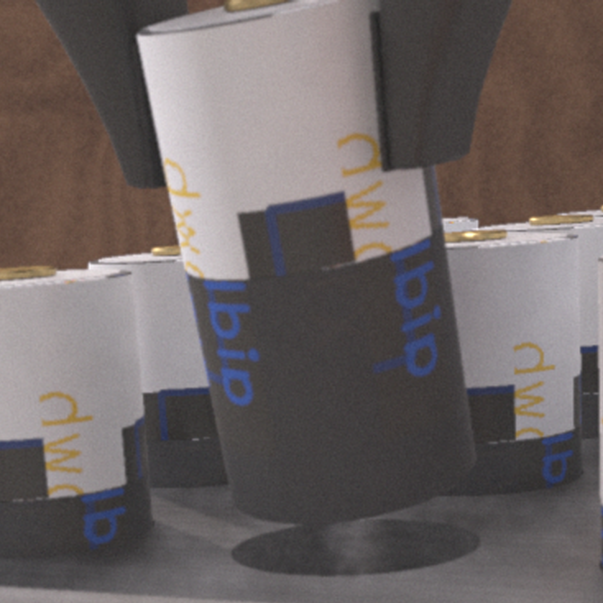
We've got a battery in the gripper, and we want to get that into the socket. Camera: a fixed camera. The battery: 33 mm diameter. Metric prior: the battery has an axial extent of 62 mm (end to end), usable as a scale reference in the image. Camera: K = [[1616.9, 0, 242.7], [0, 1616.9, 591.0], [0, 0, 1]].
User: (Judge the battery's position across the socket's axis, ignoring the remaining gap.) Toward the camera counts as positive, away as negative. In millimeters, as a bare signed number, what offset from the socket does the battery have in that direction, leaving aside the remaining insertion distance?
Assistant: -2.9
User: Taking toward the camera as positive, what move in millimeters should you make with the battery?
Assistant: 2.9 mm
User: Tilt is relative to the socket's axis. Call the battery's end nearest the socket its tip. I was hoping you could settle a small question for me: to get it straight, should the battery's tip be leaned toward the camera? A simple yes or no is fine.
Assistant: Yes
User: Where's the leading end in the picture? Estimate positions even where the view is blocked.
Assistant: (353, 478)
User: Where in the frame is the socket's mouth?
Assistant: (355, 545)
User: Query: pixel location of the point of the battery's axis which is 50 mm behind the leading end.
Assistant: (287, 97)
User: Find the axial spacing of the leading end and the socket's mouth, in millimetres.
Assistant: 8.6 mm
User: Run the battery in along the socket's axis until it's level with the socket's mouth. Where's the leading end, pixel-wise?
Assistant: (356, 541)
